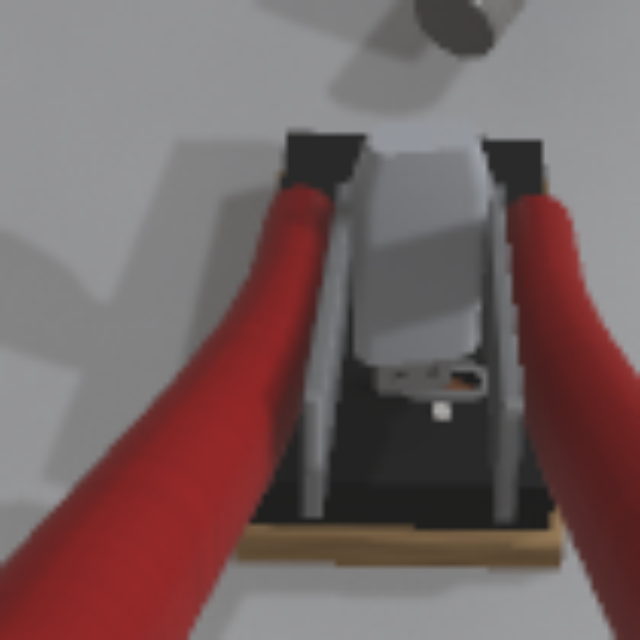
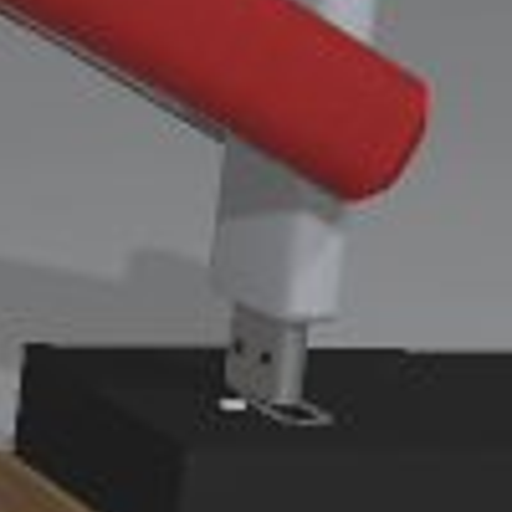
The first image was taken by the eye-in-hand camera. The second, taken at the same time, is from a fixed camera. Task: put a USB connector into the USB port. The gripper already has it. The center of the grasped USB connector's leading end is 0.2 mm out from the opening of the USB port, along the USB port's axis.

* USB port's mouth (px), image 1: (442, 380)
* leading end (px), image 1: (413, 383)
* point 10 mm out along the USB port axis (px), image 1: (445, 324)
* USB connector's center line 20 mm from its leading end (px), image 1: (418, 264)
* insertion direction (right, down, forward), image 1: [-0.06, 0.72, 0.70]
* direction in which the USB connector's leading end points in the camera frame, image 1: [-0.06, 0.72, 0.70]
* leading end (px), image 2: (261, 395)
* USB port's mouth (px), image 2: (284, 407)
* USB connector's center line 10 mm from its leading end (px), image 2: (276, 265)
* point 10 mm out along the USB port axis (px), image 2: (299, 276)
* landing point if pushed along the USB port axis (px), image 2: (261, 397)
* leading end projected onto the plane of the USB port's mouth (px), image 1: (413, 383)
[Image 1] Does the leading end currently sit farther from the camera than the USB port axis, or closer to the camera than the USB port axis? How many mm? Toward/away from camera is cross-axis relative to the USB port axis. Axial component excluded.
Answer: 1 mm closer
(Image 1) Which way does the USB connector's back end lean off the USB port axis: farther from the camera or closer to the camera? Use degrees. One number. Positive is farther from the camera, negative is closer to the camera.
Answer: 0
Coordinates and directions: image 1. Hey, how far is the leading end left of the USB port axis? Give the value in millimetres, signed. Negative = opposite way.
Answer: 3
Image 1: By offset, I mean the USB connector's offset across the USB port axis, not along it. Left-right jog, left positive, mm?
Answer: -3 mm
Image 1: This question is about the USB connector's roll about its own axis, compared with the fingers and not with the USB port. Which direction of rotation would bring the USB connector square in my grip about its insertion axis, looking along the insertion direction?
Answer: Clockwise
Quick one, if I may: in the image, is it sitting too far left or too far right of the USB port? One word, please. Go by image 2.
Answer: left
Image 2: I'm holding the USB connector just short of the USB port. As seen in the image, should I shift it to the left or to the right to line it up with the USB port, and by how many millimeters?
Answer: To the right, 2 mm
